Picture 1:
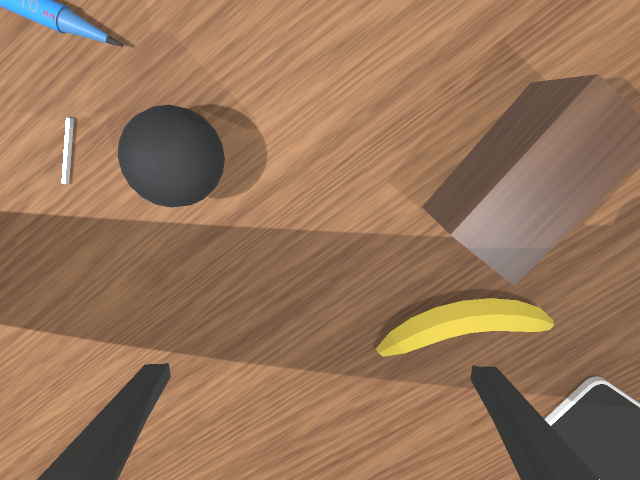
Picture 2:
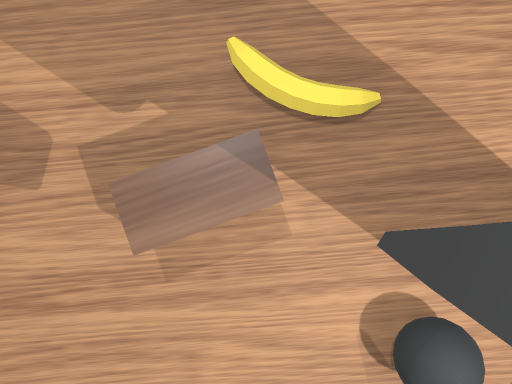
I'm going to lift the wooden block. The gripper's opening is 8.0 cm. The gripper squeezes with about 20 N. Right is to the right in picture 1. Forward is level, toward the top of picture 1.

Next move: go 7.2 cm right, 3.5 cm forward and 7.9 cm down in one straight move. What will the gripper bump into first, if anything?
Nothing
